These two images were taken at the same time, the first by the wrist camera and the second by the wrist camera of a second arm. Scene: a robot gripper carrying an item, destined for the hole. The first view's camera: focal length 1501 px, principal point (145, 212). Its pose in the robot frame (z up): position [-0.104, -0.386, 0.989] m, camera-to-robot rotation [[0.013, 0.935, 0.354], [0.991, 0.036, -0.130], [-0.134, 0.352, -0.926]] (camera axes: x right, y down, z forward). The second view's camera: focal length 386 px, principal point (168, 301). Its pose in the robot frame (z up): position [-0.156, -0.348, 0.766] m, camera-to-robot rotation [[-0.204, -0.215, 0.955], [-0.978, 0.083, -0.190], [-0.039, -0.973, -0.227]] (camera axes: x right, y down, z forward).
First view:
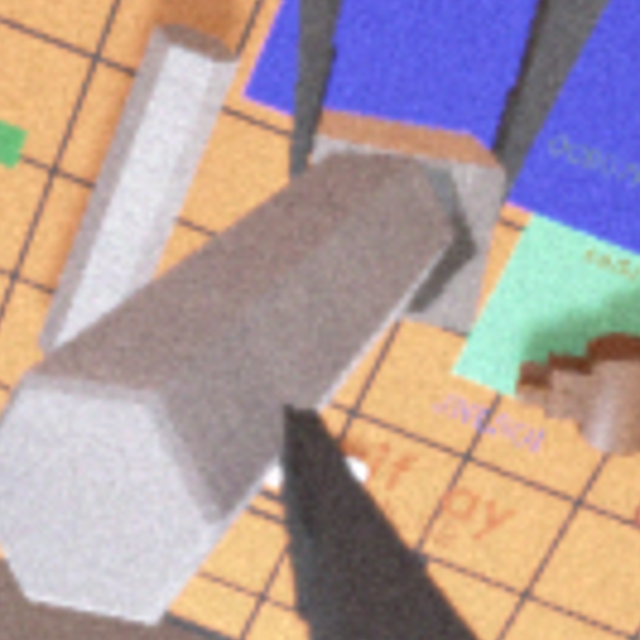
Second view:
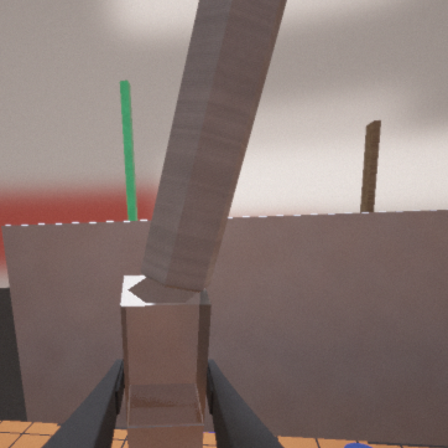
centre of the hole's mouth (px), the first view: (394, 235)
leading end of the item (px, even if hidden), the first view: (373, 223)
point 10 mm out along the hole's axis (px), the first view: (396, 243)
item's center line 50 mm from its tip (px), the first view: (291, 302)
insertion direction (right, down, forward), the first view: [0.13, -0.14, 0.98]
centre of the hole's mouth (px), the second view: (164, 289)
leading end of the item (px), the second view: (175, 281)
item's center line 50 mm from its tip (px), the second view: (207, 150)
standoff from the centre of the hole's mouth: 4 mm
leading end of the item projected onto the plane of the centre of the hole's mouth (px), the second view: (175, 290)
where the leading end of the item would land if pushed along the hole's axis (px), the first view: (372, 220)
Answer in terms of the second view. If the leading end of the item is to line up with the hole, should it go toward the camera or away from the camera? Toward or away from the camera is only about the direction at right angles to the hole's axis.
away
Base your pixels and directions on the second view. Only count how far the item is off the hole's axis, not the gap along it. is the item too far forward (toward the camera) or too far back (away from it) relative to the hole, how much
too far forward, 2 mm
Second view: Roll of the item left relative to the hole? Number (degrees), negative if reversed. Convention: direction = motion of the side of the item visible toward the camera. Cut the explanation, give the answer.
-8.1
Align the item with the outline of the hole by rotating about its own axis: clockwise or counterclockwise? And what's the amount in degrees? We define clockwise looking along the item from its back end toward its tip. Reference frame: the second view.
clockwise, 8.1°
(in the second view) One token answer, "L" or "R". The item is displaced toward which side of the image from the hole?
R
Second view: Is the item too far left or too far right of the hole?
right
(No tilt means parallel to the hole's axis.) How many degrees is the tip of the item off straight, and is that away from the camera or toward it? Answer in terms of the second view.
9.0°, toward the camera
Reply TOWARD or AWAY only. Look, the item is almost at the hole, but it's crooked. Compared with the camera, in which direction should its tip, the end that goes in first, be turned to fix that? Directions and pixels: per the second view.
AWAY
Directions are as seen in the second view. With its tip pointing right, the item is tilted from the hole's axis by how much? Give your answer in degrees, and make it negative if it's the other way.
-12.7
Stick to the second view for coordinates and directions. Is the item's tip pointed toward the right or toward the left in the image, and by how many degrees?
Toward the left, 12.7°
